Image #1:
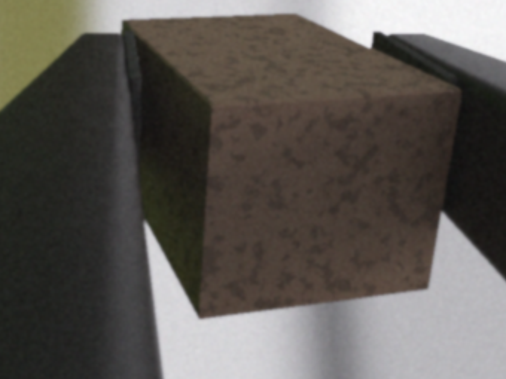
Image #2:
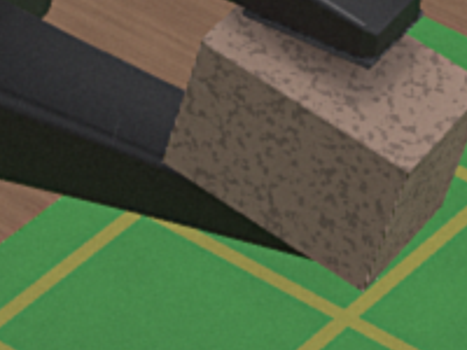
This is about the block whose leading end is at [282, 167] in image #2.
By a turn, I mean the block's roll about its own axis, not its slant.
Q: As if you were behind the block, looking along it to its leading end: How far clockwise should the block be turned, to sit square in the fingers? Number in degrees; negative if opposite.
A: 12
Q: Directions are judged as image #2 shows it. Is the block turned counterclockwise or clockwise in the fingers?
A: clockwise
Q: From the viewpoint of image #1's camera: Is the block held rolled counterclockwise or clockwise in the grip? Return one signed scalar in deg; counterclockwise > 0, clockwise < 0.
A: 12
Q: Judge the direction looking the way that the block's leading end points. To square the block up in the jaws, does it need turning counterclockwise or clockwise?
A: clockwise
